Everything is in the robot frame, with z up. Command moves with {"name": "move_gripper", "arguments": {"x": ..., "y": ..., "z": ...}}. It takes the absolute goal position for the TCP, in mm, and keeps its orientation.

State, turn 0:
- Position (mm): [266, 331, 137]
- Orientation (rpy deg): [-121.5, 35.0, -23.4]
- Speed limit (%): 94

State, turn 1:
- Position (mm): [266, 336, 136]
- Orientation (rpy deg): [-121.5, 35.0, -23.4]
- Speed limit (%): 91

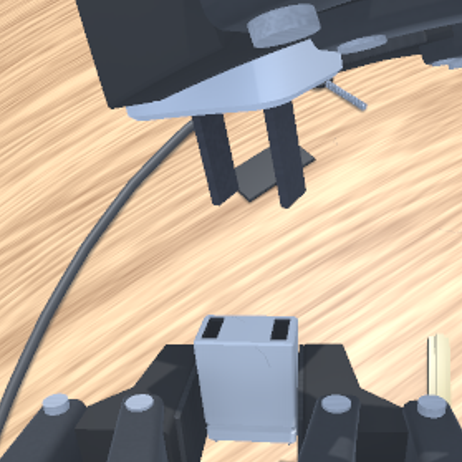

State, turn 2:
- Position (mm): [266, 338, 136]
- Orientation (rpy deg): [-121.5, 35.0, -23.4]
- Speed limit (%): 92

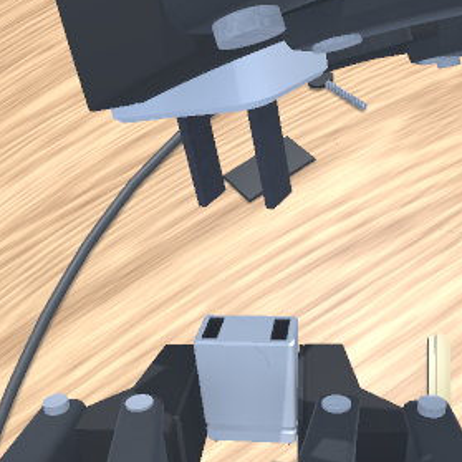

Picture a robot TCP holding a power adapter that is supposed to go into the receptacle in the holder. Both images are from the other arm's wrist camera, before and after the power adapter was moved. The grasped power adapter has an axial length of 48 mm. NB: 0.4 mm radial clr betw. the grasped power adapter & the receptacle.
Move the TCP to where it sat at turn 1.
{"name": "move_gripper", "arguments": {"x": 266, "y": 336, "z": 136}}
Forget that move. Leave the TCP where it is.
{"name": "move_gripper", "arguments": {"x": 266, "y": 338, "z": 136}}
